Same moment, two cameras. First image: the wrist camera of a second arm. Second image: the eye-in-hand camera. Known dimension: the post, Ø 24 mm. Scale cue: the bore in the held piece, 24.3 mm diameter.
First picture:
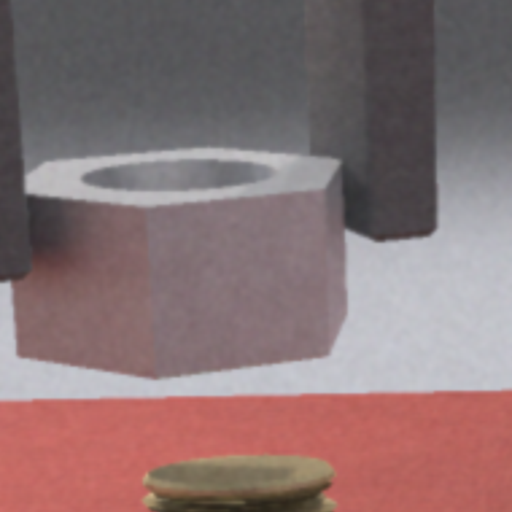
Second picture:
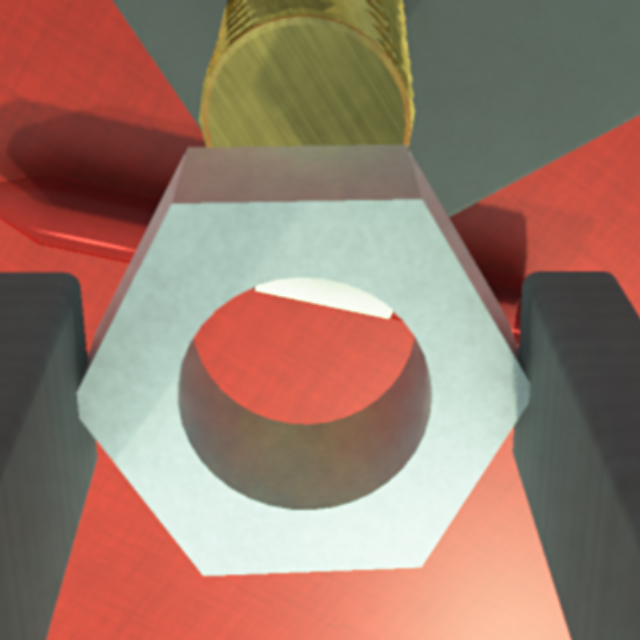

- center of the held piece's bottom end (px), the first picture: x=187, y=336
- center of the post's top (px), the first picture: x=238, y=468
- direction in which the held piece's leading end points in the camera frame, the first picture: [0.02, 0.94, 0.33]
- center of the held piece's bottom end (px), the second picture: x=304, y=322
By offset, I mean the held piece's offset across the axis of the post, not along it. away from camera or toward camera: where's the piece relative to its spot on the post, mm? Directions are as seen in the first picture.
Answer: away from camera, 16 mm
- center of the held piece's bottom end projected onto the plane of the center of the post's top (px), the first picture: x=194, y=452
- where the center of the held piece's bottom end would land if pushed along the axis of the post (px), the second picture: x=308, y=262
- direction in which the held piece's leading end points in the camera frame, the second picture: [-0.09, -0.48, 0.87]
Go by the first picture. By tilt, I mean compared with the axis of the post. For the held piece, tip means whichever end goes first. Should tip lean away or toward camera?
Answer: toward
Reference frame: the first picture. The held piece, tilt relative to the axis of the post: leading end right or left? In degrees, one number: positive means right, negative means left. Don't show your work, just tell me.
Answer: 0
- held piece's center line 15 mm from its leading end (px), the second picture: x=305, y=377
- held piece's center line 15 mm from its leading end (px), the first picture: x=181, y=218
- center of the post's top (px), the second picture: x=307, y=124
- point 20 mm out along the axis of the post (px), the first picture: x=229, y=302
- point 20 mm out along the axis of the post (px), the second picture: x=301, y=198
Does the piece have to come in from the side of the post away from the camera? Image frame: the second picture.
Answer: Yes
